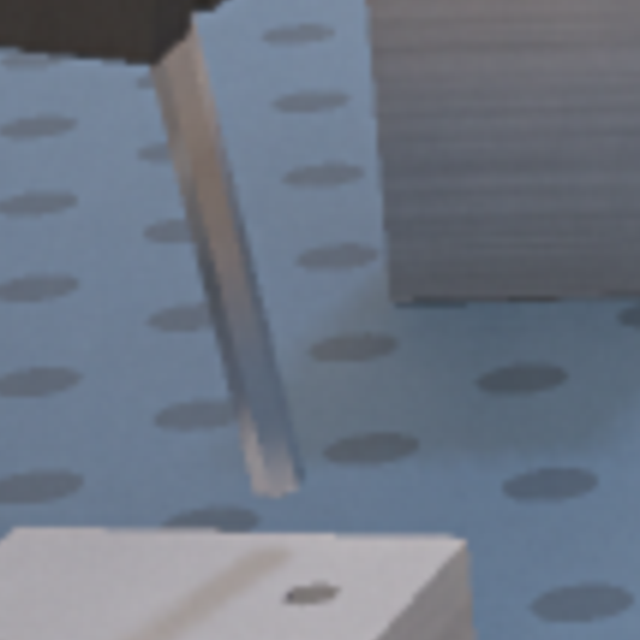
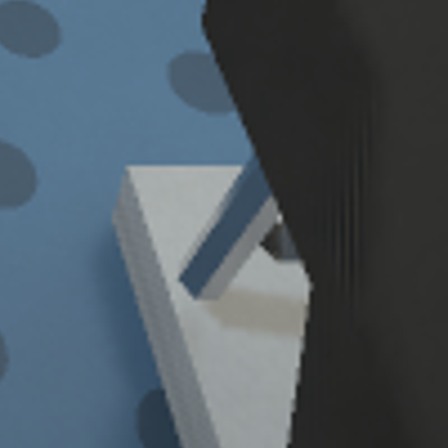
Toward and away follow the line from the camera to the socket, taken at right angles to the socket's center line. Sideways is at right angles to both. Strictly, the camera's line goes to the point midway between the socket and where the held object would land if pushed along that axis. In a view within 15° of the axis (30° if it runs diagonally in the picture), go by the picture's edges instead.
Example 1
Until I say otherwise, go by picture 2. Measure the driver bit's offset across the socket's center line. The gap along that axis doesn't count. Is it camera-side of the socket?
Yes.
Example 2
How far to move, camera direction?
9.6 mm away from the camera.
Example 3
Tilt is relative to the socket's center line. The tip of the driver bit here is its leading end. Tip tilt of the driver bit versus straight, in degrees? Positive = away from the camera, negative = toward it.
+4°
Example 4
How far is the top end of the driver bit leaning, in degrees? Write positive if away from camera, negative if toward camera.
-4°
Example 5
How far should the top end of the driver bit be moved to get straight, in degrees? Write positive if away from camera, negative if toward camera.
+4°
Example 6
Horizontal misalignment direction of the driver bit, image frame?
left
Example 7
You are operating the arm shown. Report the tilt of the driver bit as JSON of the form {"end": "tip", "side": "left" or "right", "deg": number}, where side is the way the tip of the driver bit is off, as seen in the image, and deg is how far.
{"end": "tip", "side": "left", "deg": 7}
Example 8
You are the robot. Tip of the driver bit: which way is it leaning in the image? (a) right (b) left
b
